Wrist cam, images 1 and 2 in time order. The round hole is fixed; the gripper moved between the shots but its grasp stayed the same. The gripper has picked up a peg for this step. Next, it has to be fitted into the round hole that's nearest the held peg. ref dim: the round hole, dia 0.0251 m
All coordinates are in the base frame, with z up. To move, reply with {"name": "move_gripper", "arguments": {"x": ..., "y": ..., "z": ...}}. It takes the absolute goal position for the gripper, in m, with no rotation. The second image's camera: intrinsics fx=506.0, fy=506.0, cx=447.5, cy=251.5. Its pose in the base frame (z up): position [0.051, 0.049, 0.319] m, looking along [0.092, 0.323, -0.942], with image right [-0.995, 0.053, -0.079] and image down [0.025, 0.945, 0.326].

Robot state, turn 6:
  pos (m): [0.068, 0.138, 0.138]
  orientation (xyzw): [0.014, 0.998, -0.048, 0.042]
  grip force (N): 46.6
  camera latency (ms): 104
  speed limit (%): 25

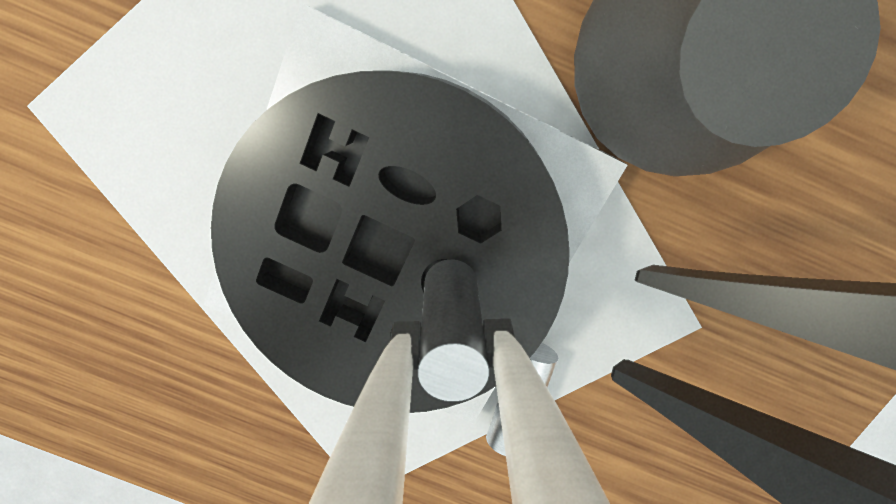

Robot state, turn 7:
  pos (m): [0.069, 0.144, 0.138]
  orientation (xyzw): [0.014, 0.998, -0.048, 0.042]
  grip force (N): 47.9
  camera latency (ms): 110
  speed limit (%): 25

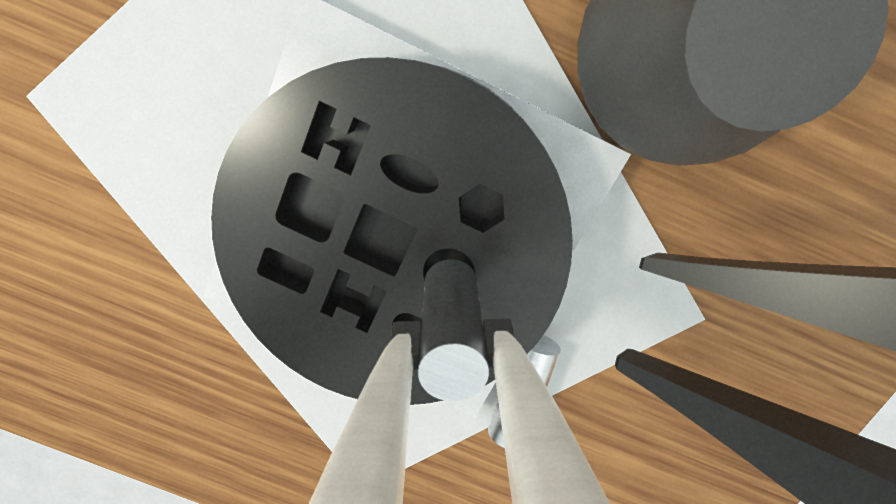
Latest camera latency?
110 ms
